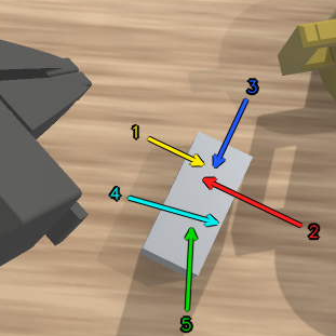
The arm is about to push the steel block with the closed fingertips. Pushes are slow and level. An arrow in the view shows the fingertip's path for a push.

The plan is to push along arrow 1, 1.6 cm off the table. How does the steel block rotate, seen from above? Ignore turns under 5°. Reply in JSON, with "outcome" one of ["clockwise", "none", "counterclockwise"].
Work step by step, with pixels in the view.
The push goes from (149, 138) to (201, 163).
In the view, it goes mostly right.
The center of mass is at (194, 206).
The push's line passes above the center of mass.
Pushing right, above the center of mass, turns it clockwise.
Answer: {"outcome": "clockwise"}
